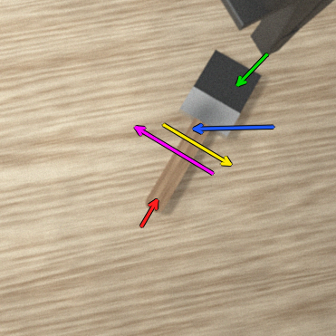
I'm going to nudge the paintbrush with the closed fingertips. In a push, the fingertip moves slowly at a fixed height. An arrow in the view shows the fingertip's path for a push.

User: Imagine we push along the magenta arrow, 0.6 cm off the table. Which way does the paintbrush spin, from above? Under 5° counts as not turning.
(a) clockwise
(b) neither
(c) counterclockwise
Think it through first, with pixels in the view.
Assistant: The push goes from [212, 173] to [136, 127].
In the view, it goes mostly left.
The center of mass is at [204, 119].
The push's line passes below the center of mass.
Pushing left, below the center of mass, turns it clockwise.
Answer: a
